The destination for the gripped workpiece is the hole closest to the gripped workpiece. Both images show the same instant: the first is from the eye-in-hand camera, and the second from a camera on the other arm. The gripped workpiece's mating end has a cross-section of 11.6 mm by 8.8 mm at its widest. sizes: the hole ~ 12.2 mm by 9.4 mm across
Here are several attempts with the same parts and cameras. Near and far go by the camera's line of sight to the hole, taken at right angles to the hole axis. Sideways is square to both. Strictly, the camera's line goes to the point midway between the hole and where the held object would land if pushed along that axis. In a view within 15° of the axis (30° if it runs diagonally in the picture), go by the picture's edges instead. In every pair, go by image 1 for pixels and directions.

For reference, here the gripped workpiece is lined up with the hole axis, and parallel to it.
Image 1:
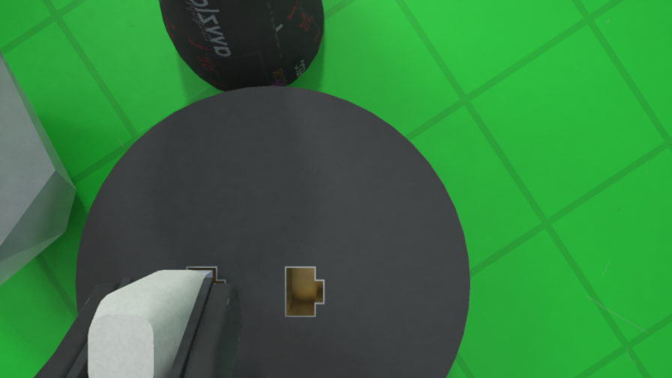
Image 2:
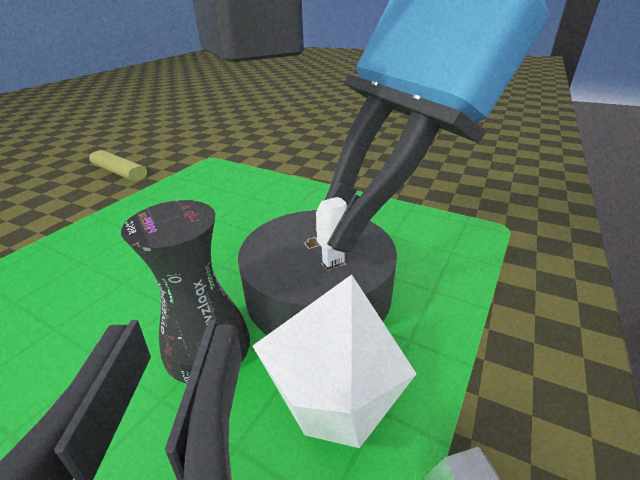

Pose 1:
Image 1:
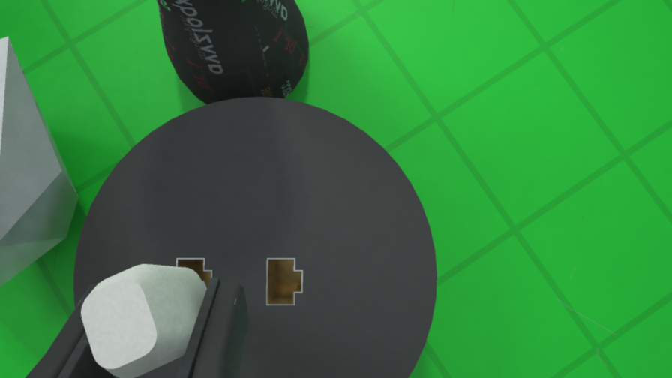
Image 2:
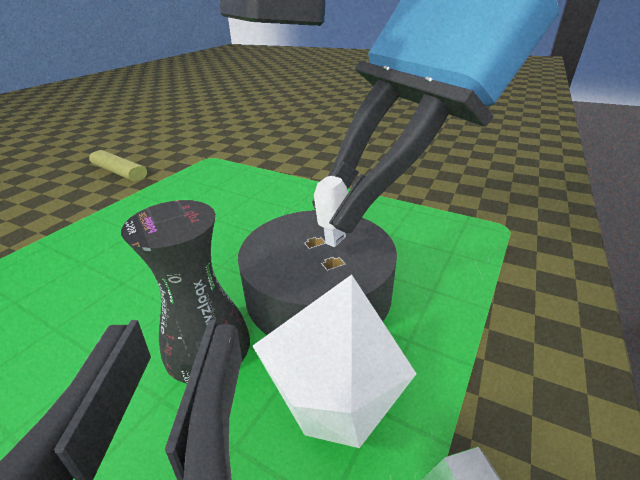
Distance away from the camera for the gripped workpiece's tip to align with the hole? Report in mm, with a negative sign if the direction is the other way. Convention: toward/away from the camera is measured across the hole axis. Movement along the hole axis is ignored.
4
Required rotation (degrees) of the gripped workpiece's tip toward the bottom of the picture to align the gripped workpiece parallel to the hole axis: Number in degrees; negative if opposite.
-6
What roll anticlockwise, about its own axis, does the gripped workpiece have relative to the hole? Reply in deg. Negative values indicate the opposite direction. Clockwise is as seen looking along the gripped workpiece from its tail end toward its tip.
24
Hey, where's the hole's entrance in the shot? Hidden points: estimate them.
[189, 281]
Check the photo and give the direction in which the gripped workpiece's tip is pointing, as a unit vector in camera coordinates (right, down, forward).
[0.02, 0.21, 0.98]
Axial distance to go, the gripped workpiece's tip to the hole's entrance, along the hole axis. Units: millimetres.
11 mm

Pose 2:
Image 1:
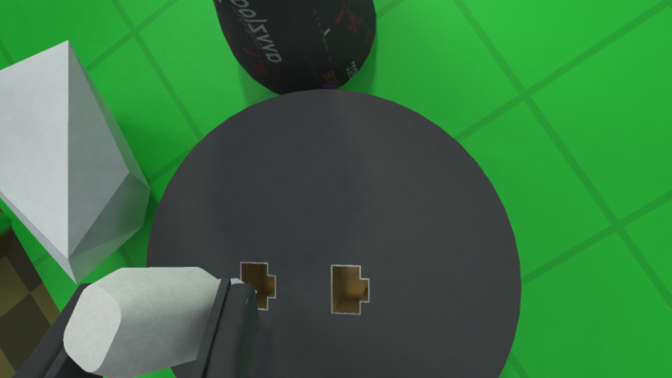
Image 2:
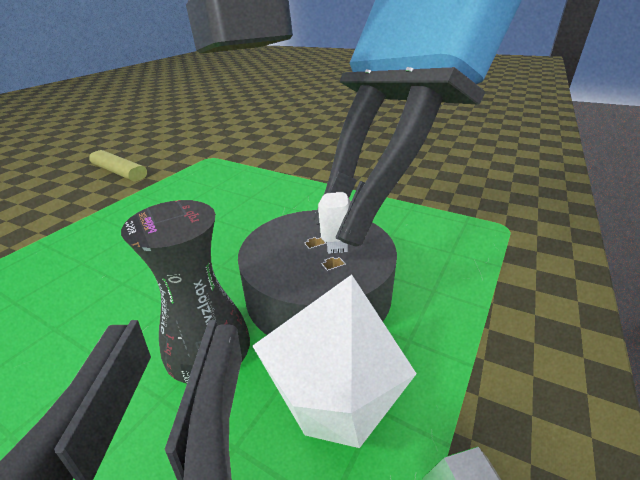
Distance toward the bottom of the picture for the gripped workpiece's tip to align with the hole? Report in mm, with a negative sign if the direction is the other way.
-2
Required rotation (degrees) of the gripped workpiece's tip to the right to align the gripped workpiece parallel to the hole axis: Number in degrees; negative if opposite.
-13
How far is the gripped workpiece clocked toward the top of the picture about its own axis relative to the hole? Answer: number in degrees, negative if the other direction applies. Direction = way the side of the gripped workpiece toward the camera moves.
-24
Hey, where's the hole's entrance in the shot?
[254, 285]
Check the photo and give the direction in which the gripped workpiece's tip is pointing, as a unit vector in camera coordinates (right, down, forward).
[0.39, 0.16, 0.91]
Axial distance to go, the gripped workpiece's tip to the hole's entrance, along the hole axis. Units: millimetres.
11 mm
